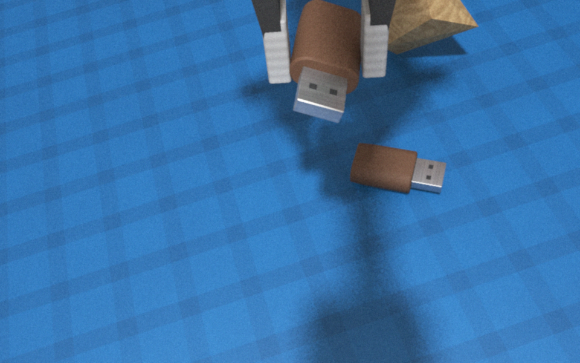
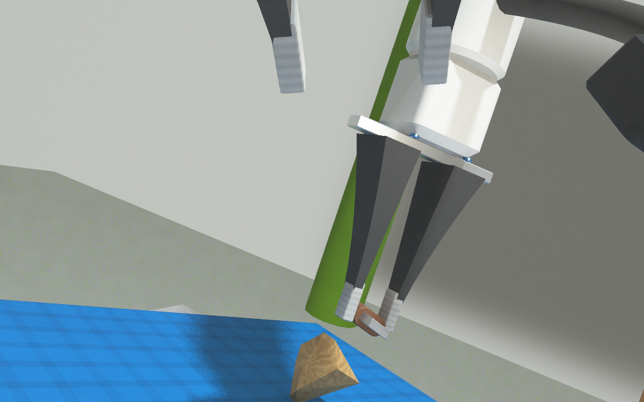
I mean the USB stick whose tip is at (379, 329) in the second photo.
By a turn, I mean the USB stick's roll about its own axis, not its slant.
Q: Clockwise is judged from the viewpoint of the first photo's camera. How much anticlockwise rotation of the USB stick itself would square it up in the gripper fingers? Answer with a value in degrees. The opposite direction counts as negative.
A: 18

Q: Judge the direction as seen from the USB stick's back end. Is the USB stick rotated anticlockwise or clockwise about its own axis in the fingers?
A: anticlockwise
